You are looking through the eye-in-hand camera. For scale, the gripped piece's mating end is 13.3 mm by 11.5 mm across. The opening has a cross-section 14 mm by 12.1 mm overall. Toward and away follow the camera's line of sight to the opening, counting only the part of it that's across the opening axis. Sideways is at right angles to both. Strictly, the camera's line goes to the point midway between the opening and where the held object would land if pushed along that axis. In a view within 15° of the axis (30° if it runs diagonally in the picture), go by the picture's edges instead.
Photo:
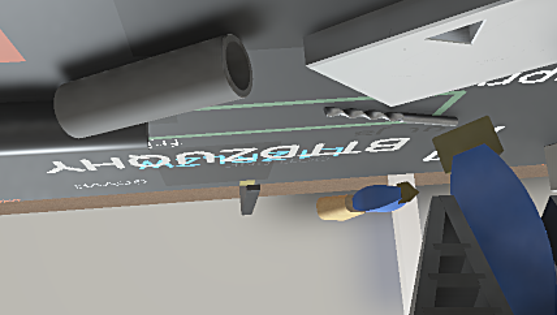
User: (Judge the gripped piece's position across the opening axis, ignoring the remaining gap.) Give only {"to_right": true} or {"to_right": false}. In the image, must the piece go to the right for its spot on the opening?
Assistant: {"to_right": true}
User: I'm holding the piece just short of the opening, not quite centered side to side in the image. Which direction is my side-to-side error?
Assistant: Leftward.
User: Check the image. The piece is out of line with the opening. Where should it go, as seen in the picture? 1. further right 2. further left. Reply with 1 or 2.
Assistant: 1
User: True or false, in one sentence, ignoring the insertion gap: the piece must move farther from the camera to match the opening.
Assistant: True, it must move farther from the camera.
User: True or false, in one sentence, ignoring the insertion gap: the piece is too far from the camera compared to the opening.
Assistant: False, it is not too far from the camera.
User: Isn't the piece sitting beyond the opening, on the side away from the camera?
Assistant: No
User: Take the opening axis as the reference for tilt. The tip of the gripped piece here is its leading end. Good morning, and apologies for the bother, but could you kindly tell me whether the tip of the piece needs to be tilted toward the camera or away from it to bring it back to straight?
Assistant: Toward
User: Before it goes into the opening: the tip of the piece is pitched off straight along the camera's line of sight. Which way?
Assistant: Away from the lens
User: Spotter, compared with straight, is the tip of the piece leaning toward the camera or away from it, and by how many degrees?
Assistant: Away from the camera, 4.5°
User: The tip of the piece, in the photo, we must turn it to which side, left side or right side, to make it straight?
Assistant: right
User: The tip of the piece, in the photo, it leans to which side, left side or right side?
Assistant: left
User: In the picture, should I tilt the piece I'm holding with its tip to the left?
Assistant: No
